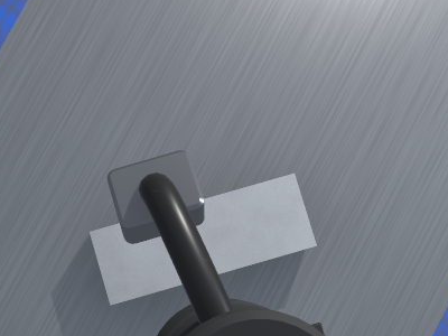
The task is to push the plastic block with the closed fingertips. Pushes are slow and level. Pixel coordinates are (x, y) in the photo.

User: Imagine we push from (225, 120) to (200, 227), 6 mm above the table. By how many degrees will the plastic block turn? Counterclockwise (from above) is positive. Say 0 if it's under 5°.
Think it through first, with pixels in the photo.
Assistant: In the photo, it goes mostly down.
The center of mass is at (200, 239).
The push's line passes through the center of mass.
Pushing down, through the center of mass, slides it with almost no turn.
Answer: 0
